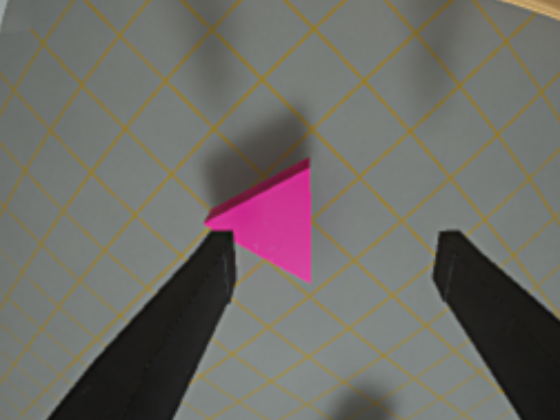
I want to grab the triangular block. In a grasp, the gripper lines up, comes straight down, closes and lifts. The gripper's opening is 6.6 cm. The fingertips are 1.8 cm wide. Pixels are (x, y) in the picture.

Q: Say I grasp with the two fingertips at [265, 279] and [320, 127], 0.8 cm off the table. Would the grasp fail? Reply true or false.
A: false
